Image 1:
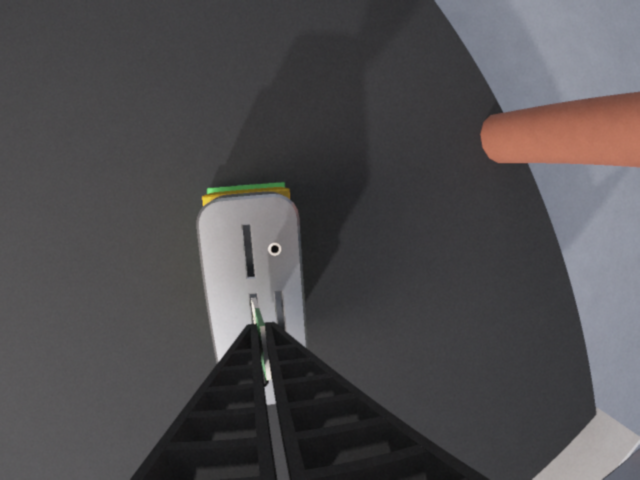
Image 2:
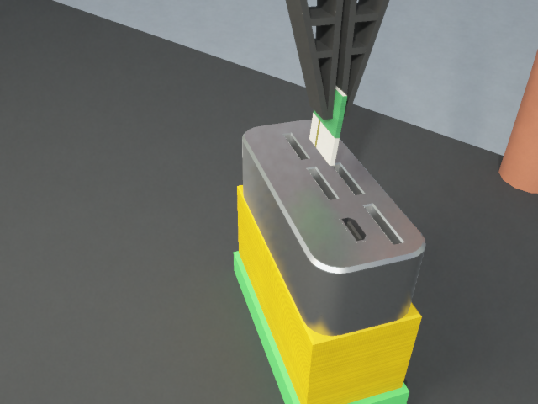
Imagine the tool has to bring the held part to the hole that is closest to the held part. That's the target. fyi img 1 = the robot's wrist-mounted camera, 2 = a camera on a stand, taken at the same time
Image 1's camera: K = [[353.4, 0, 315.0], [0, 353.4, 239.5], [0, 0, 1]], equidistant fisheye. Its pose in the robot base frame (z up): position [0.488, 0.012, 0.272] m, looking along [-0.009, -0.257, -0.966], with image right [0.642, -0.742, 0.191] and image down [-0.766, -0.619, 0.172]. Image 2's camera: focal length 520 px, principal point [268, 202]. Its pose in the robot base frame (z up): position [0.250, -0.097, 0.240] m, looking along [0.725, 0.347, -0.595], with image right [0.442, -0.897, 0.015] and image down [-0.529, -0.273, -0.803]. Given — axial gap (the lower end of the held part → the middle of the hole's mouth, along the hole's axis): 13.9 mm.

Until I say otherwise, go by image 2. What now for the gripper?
Tilt the held part's tail end 4° to the left, pivoting on its leading end. Move the held part 1.5 mm to the right and 3.6 mm nearer to the camera. Then push it straight in.
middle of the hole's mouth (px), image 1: [255, 318]
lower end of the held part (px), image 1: [256, 321]
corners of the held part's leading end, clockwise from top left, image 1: [251, 298], [255, 297], [261, 344], [256, 345]
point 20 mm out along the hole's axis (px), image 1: [257, 335]
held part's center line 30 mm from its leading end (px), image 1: [265, 351]
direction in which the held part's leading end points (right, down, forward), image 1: [-0.27, -0.17, 0.95]
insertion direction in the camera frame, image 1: [-0.19, -0.17, 0.97]
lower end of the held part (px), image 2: [321, 151]
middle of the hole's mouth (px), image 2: [322, 182]
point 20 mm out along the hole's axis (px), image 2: [325, 144]
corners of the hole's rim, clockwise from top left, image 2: [307, 168], [315, 167], [337, 197], [329, 199]
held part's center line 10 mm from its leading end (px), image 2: [324, 131]
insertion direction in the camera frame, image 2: [-0.01, 0.80, 0.60]
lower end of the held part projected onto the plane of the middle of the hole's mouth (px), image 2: [319, 177]
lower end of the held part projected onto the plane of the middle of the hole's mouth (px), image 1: [255, 311]
